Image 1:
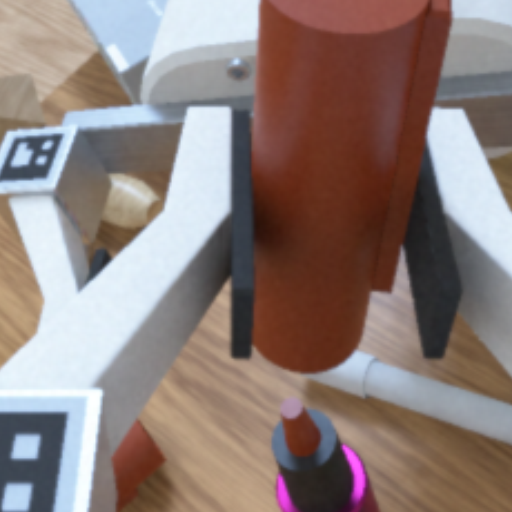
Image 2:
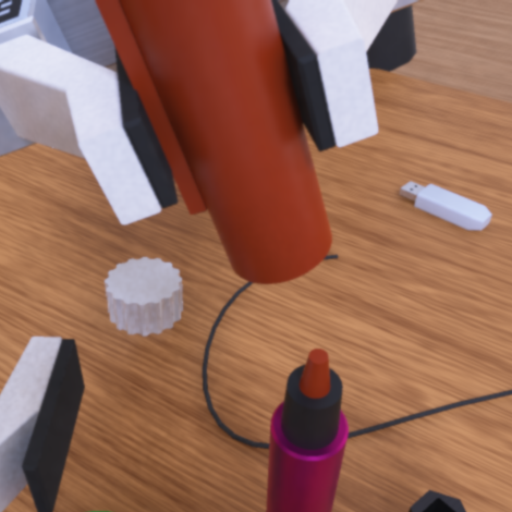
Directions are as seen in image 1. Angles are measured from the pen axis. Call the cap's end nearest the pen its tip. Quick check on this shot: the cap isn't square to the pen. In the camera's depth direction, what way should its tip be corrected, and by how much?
Toward the camera, 9°

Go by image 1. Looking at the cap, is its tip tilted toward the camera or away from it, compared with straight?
away

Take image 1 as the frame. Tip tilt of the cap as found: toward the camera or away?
As found, the tip is tilted 9° away from the camera.

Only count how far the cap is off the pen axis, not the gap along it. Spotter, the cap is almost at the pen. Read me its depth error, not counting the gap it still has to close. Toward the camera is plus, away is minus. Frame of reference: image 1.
+4.9 mm

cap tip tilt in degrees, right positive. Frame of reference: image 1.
-14

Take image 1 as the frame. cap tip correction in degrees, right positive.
14

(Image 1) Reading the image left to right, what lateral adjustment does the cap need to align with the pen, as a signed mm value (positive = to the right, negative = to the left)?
-6.2 mm
